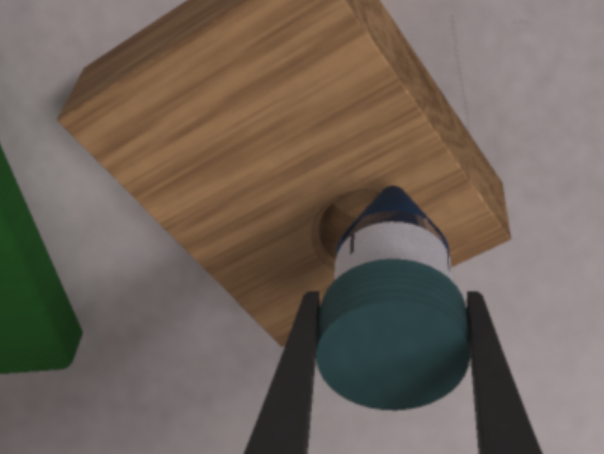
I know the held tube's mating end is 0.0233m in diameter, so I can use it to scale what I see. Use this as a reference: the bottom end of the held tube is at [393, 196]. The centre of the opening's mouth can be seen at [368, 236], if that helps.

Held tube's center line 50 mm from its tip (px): [393, 357]
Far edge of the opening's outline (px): [368, 275]
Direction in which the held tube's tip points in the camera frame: [0.00, -0.65, 0.76]
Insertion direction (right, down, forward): [0.00, -0.65, 0.76]
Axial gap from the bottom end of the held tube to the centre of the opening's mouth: 3.9 mm
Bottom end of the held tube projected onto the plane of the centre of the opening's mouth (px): [393, 186]
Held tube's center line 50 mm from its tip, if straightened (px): [393, 357]
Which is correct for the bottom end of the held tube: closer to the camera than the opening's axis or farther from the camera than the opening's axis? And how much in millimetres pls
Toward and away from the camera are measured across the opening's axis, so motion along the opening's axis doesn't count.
Closer, 14.6 mm
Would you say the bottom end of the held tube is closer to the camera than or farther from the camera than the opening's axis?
Closer
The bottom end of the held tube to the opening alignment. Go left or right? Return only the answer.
Left
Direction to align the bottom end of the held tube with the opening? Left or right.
Left
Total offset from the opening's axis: 15.5 mm
